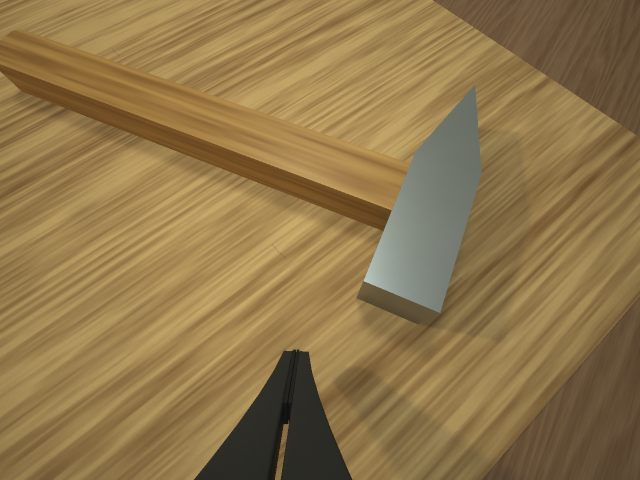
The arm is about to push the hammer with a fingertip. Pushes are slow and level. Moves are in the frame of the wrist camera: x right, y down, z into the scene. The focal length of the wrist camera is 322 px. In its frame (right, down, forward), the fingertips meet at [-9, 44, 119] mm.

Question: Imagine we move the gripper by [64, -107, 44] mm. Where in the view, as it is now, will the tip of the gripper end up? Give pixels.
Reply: [429, 114]

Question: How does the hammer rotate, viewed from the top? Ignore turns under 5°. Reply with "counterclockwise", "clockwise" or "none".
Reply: clockwise
